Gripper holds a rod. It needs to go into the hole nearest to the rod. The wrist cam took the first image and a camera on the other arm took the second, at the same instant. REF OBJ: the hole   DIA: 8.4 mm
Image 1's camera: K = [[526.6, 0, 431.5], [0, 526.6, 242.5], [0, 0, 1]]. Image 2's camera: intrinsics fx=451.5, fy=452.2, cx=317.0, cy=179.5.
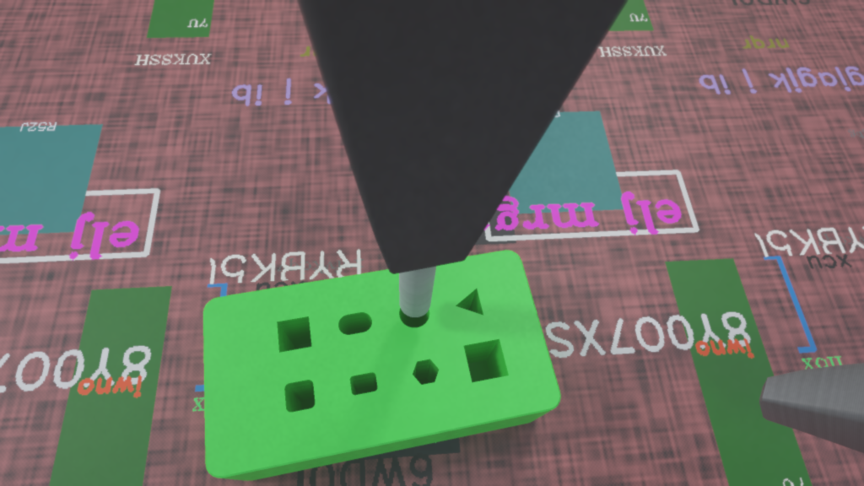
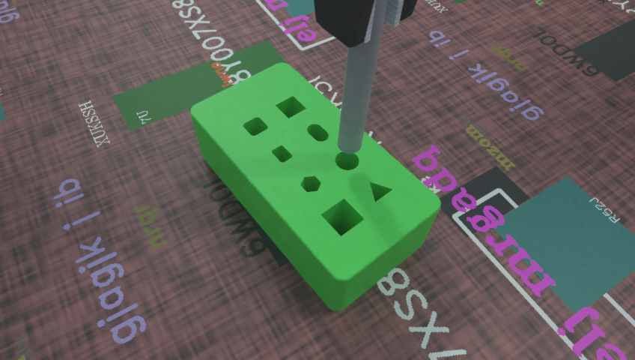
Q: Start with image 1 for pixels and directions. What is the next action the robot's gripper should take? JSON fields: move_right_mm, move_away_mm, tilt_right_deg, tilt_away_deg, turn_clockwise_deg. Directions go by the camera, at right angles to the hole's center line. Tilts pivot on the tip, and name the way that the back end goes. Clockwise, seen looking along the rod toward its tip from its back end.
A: {"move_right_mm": 0.0, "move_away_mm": 0.0, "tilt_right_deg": 0, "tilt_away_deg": 0, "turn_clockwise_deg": 0}
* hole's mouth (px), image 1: (414, 313)
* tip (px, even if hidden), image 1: (415, 302)
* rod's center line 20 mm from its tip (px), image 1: (417, 273)
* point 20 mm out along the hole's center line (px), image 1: (416, 286)
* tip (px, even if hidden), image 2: (349, 144)
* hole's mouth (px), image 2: (347, 160)
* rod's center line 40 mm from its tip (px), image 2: (363, 47)
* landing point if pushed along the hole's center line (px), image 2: (347, 160)
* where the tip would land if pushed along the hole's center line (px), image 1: (414, 313)
